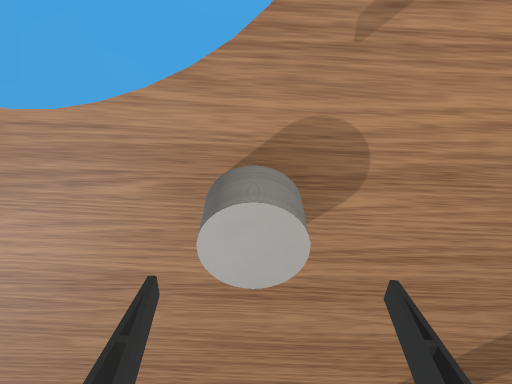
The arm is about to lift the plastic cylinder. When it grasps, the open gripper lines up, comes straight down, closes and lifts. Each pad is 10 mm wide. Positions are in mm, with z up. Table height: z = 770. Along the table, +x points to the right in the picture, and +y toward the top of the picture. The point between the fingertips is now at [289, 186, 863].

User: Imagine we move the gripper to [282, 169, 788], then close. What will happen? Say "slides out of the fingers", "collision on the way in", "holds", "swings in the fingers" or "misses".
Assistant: holds
